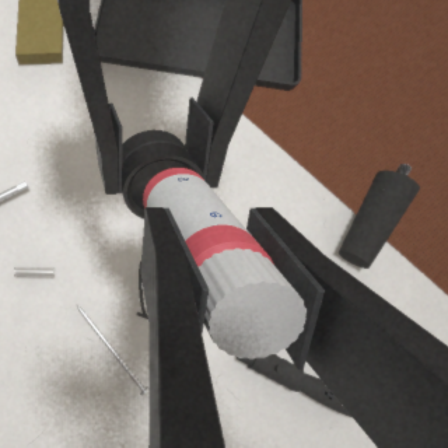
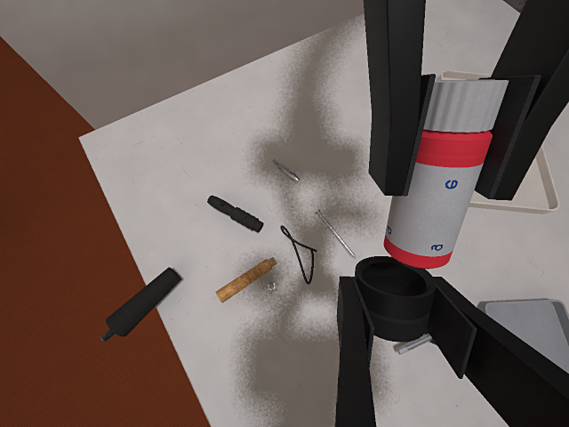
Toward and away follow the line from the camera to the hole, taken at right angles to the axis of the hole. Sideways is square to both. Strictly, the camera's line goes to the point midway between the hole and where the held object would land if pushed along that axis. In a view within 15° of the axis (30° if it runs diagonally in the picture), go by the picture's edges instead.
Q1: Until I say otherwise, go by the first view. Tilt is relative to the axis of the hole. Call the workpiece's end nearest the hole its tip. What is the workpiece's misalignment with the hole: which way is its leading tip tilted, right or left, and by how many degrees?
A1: Left, 4 degrees

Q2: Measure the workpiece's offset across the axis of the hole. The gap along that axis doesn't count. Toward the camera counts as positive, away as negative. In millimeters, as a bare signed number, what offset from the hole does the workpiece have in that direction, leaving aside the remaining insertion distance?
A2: 10.8

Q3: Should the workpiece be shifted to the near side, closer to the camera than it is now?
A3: No

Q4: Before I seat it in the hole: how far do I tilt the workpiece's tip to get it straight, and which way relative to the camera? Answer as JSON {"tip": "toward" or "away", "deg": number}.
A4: {"tip": "toward", "deg": 7}

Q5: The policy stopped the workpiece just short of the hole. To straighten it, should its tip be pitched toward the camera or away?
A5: Its tip should be pitched toward the camera.

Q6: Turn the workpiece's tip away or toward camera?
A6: toward
